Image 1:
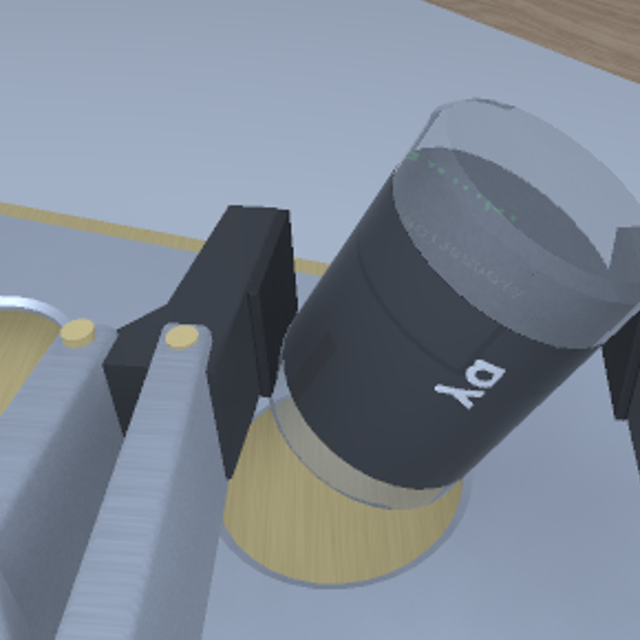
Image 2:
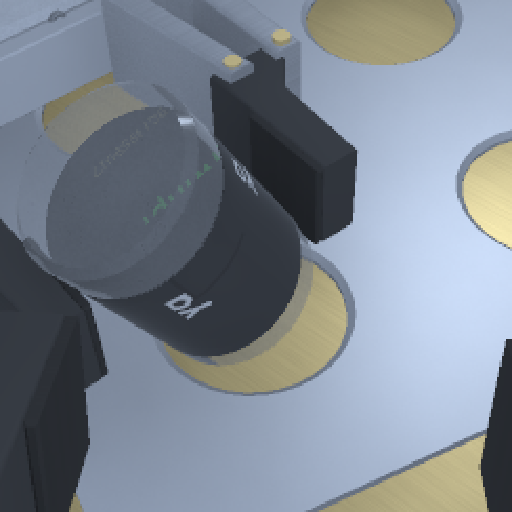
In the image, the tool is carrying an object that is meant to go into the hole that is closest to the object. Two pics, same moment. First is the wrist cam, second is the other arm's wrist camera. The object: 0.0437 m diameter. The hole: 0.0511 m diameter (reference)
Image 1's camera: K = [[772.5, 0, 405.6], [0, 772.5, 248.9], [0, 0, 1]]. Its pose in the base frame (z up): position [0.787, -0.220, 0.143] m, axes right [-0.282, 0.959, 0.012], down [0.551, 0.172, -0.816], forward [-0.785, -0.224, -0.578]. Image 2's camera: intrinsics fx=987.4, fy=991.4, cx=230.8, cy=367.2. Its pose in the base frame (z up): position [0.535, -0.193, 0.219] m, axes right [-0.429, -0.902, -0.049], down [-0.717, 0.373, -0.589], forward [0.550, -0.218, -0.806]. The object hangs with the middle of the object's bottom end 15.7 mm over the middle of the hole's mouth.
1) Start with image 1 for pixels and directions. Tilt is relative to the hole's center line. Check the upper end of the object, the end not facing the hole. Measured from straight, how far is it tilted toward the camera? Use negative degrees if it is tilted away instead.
7°
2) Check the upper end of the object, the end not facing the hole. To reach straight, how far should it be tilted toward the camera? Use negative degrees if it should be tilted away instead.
-7°
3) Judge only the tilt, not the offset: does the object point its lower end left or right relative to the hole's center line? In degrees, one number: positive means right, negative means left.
-28
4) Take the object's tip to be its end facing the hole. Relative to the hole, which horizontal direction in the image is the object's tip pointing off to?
Left
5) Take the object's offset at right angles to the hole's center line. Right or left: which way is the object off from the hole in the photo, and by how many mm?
Right, 5.6 mm
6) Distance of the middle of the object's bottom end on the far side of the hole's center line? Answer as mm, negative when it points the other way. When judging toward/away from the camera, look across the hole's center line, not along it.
0.1
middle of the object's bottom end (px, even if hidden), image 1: (366, 411)
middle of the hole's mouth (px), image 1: (340, 465)
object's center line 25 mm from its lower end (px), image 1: (431, 333)
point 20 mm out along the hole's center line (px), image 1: (336, 397)
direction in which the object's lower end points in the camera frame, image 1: [-0.49, 0.67, 0.55]
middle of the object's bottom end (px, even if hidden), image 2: (235, 284)
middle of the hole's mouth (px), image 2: (252, 311)
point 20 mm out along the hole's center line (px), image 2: (249, 260)
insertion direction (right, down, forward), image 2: [0.05, 0.59, 0.81]
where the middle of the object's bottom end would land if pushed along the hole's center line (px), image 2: (238, 323)
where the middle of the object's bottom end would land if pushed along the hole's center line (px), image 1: (367, 463)
